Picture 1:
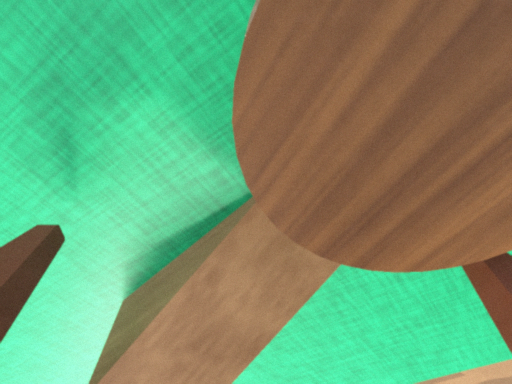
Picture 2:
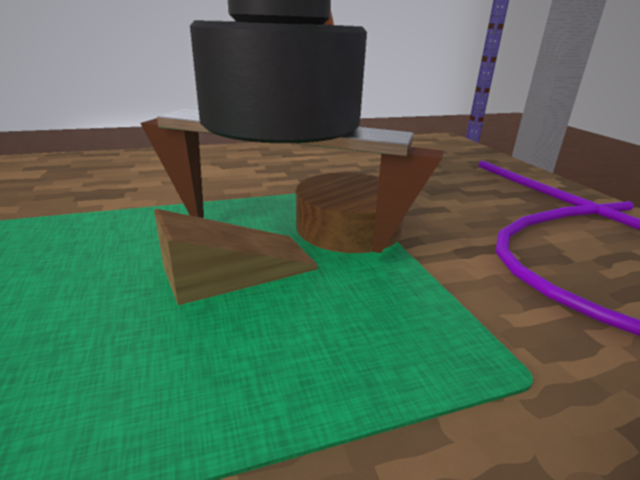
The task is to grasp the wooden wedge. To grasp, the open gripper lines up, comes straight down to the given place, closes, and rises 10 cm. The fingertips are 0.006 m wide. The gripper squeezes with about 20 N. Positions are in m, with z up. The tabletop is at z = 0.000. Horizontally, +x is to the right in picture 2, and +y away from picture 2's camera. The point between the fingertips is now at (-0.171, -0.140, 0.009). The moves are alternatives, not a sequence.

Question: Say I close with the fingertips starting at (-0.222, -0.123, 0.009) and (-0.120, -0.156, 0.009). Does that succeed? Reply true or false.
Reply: false

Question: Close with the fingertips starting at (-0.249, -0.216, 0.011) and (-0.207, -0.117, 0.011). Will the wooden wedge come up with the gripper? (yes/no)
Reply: no
